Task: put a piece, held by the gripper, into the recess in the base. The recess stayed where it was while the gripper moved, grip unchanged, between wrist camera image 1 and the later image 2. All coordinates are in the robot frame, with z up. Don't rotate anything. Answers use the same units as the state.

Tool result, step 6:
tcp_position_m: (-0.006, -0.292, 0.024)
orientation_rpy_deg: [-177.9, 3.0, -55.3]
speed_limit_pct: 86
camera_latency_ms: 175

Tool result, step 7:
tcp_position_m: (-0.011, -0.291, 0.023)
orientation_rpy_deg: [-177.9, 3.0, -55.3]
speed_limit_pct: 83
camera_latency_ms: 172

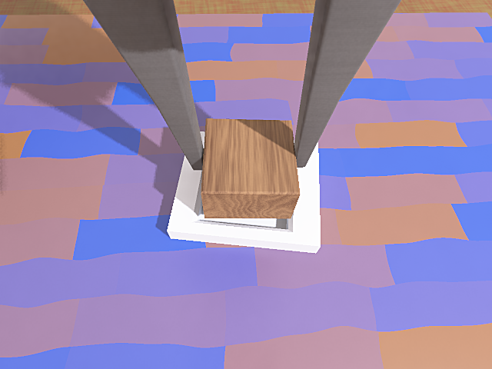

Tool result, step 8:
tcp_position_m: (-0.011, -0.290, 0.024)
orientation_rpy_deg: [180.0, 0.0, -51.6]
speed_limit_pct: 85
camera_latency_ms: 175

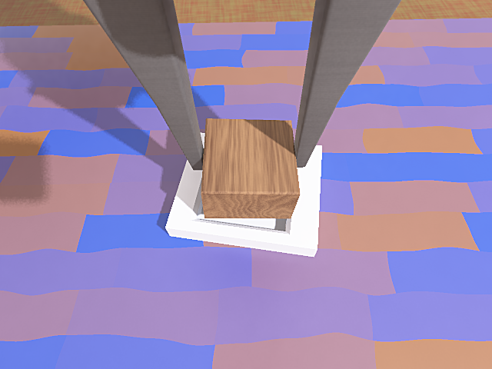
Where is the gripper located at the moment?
(-0.011, -0.290, 0.024)
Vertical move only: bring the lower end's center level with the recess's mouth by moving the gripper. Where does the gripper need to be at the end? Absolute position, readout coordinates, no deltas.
(-0.011, -0.290, 0.022)
